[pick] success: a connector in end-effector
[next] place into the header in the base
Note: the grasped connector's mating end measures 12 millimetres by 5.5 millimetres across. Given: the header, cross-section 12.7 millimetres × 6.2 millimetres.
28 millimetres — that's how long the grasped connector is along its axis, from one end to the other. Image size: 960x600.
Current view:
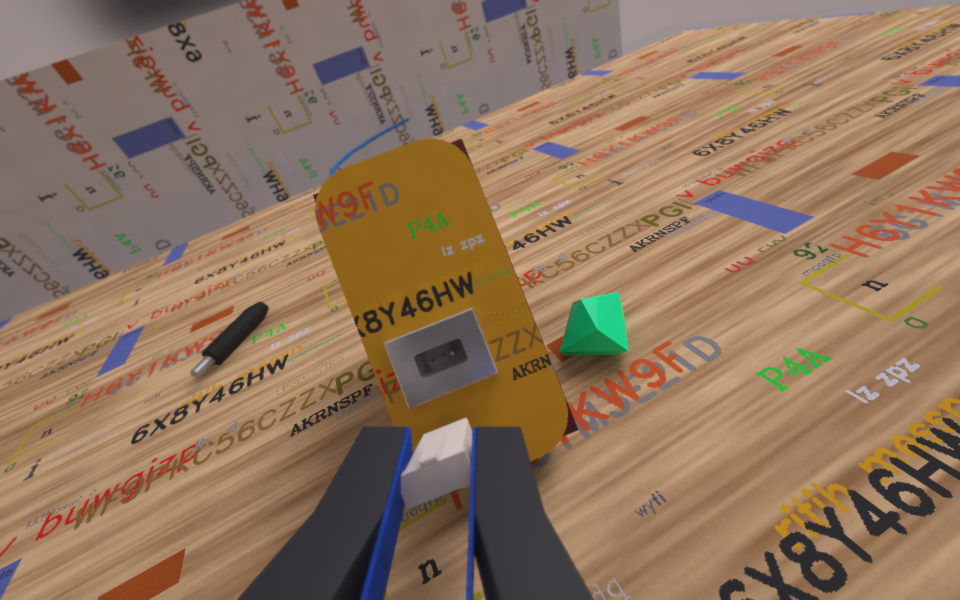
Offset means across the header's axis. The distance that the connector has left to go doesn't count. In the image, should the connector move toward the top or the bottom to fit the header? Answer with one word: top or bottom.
top

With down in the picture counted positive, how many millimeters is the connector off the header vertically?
19.5 mm

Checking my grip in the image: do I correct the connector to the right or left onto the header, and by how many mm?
Left, 2.0 mm

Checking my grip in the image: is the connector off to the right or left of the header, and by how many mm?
Right, 2.0 mm

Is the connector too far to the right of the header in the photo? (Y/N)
Y

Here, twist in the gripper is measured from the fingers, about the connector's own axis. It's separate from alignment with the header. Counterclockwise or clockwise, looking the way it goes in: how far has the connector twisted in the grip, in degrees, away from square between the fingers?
counterclockwise, 21 degrees
